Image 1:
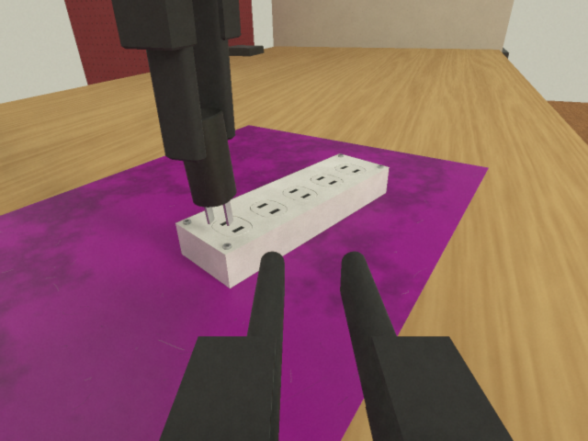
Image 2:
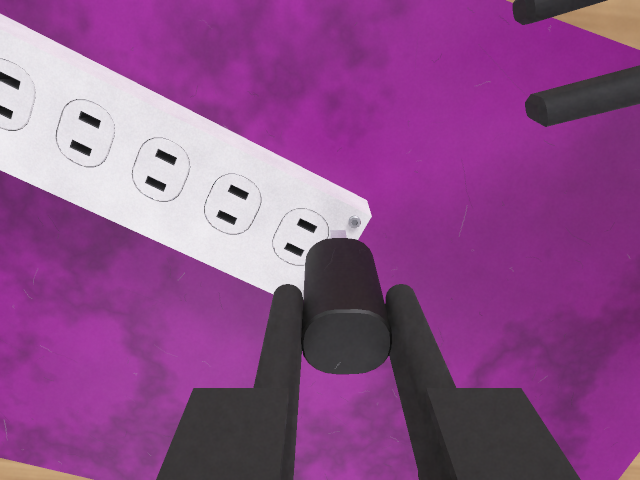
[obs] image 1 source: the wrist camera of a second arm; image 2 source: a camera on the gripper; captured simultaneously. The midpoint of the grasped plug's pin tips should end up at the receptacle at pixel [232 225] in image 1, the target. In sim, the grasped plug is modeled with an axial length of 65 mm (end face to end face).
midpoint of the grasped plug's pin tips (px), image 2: [337, 245]
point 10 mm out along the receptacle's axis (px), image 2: [299, 246]

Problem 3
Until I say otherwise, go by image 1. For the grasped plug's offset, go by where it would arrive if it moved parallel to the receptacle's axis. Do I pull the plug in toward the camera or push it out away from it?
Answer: Push it out away from the camera, 14.7 mm.

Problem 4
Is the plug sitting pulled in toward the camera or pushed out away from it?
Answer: Pulled in toward the camera, 14.7 mm.
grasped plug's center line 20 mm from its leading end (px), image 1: [214, 193]
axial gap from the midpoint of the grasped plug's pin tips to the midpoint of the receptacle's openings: 11.5 mm
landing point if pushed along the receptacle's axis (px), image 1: [223, 239]
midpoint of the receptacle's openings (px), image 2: [300, 237]

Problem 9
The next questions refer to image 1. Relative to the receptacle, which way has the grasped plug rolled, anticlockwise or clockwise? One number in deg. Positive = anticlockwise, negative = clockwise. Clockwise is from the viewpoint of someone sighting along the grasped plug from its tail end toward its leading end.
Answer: 27.2
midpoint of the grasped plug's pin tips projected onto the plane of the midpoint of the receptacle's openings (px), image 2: [336, 235]
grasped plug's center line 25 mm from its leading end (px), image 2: [340, 274]

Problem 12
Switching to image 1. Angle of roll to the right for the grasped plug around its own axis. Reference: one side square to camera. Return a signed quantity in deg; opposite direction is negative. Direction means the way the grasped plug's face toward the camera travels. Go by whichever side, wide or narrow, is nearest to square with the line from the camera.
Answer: -31.8

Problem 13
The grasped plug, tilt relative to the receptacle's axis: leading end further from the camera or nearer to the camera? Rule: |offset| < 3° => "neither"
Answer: neither
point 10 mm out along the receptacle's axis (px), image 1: [230, 212]

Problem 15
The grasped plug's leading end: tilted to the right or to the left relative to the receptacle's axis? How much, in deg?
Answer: 3.7° right
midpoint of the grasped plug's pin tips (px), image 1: [220, 223]

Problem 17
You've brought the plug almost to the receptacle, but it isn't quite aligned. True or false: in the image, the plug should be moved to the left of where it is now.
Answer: False

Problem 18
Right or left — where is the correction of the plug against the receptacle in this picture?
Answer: Right
